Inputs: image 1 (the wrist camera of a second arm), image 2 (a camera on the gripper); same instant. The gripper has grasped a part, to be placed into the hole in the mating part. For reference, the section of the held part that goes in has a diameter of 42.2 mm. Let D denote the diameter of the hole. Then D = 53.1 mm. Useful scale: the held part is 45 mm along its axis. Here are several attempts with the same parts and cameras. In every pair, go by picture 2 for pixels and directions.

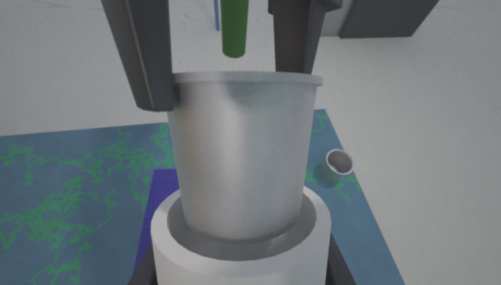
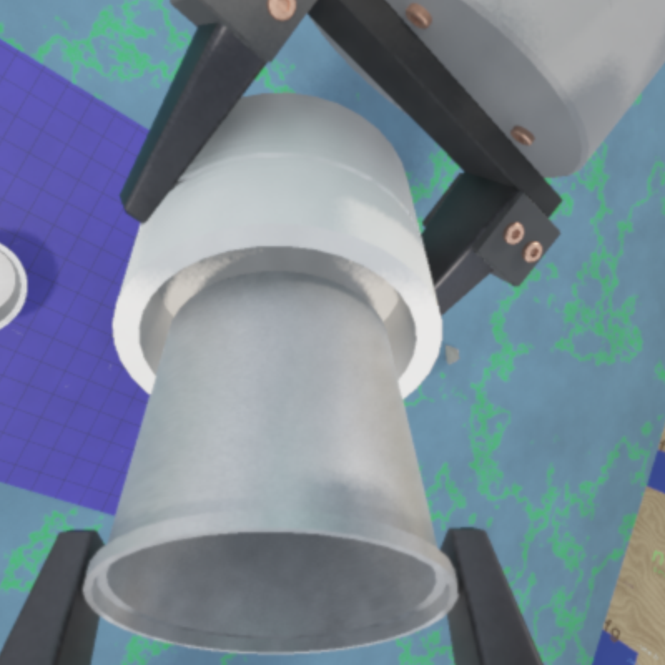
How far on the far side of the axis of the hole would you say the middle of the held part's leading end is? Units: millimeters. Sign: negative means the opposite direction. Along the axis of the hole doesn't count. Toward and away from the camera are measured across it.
0.0
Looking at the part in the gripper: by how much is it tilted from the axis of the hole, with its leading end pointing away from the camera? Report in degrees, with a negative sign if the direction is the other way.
0
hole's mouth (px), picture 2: [278, 349]

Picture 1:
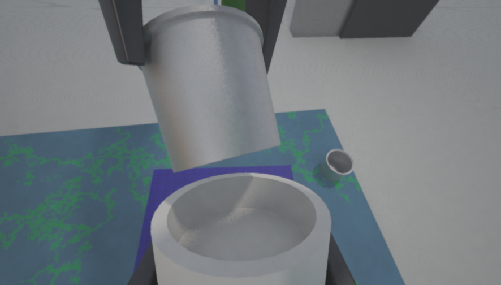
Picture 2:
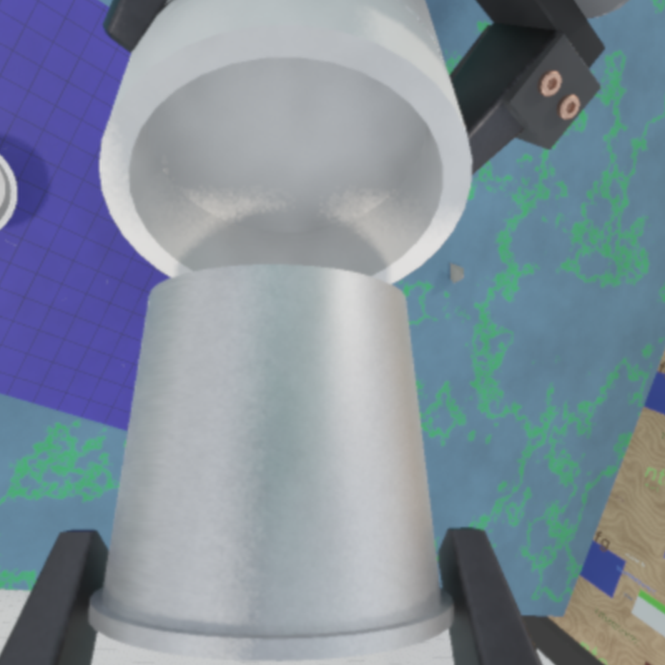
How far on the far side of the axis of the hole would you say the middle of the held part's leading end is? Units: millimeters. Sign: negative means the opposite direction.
+9.6
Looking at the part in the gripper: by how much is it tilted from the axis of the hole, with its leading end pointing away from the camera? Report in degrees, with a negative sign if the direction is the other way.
-22
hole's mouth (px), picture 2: [286, 199]

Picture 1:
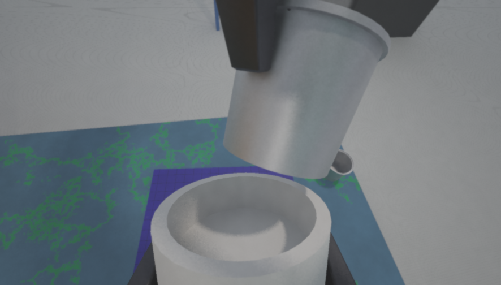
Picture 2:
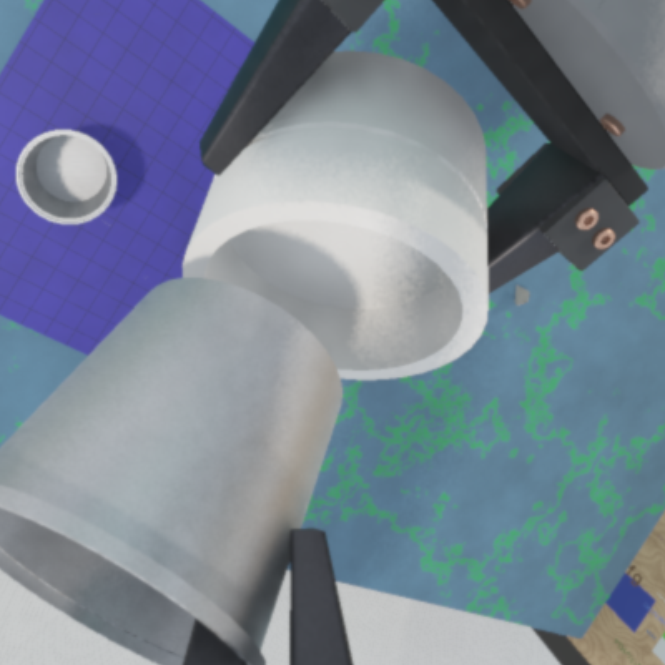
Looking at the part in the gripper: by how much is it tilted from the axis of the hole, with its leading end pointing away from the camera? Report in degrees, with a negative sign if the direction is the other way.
+8
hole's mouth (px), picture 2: [329, 307]

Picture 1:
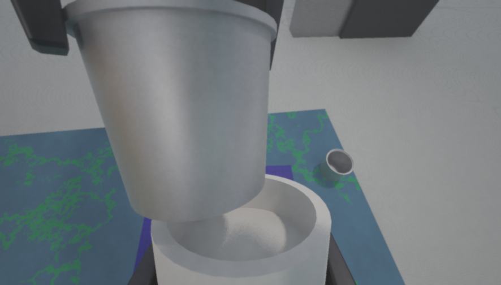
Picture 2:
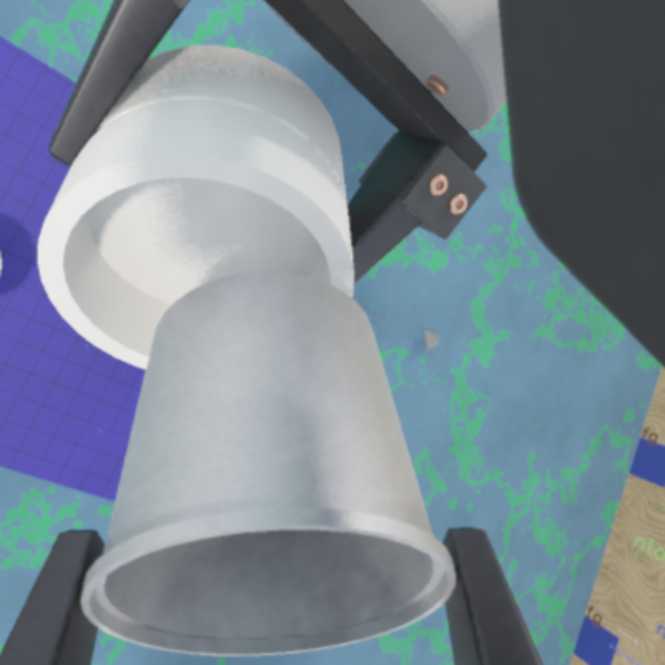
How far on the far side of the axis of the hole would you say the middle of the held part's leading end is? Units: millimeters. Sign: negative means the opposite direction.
+3.2
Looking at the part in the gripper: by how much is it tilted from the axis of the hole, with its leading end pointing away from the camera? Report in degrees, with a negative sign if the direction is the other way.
+1
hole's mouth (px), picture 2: [199, 287]
